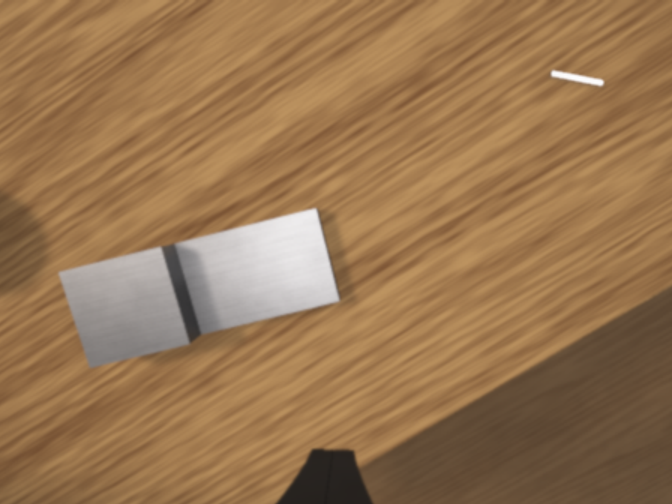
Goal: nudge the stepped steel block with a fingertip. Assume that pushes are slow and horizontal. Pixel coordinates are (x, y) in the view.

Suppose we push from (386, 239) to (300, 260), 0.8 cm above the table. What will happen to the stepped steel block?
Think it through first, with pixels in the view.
In the view, it goes mostly left.
The center of mass is at (184, 290). Projected to the push's height, it's at (188, 288).
The push's line passes through the center of mass.
Pushing left, through the center of mass, slides it with almost no turn.
Answer: It slides along with almost no turn.
